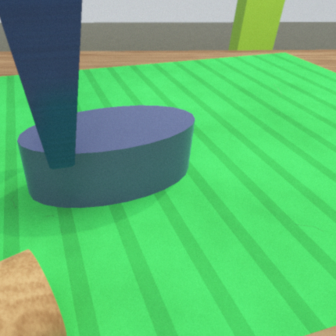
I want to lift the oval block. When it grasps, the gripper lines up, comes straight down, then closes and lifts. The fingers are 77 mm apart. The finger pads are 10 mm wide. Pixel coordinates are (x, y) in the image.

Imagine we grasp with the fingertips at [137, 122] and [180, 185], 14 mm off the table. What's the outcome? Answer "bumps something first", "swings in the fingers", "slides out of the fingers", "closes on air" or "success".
success
